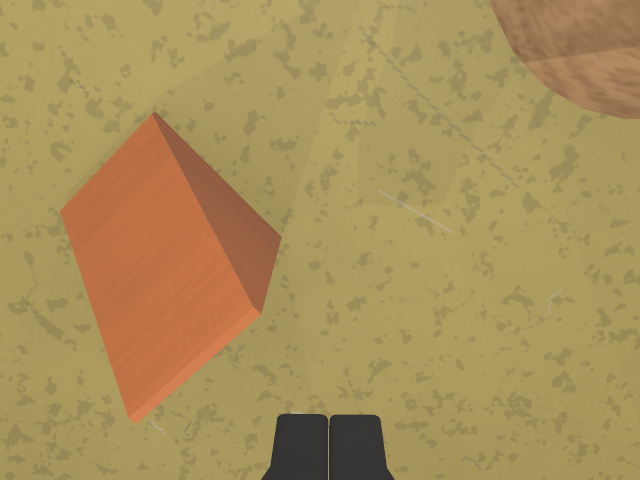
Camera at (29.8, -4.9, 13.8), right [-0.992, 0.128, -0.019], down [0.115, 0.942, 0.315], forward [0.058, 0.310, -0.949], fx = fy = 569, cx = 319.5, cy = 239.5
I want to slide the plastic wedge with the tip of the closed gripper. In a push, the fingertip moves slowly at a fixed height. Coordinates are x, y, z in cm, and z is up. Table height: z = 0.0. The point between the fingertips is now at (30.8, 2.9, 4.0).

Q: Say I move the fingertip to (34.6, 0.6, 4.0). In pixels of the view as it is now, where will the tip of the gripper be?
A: (125, 373)

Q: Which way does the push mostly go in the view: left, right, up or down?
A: left

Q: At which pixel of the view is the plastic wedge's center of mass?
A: (176, 260)

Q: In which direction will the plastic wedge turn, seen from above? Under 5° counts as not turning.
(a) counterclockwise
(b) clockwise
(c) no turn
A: b

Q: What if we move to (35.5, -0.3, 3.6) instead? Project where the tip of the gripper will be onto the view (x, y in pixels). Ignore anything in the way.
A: (76, 329)

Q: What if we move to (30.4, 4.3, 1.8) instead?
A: (352, 439)

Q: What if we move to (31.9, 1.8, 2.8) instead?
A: (274, 378)

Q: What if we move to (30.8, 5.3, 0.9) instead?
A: (340, 447)
